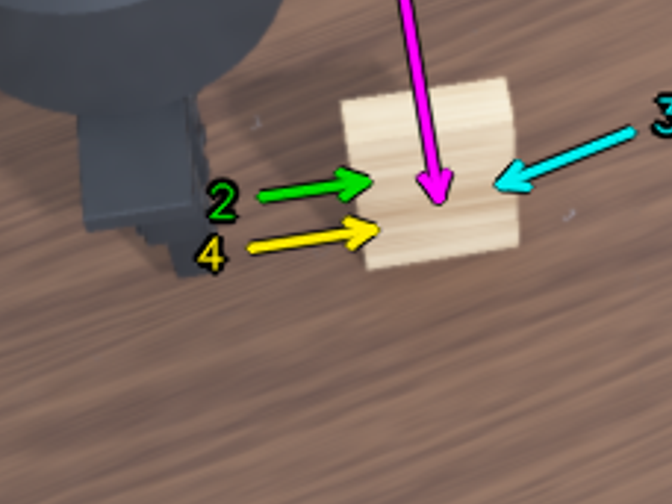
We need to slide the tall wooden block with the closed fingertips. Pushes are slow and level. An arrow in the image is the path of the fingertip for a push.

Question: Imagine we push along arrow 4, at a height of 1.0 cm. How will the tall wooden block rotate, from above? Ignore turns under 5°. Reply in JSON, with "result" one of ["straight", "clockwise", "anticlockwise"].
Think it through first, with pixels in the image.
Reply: The push goes from (252, 248) to (372, 229).
In the image, it goes mostly right.
The center of mass is at (433, 177). Projected to the push's height, it's at (438, 219).
The push's line passes through the center of mass.
Pushing right, through the center of mass, slides it with almost no turn.
Answer: {"result": "straight"}
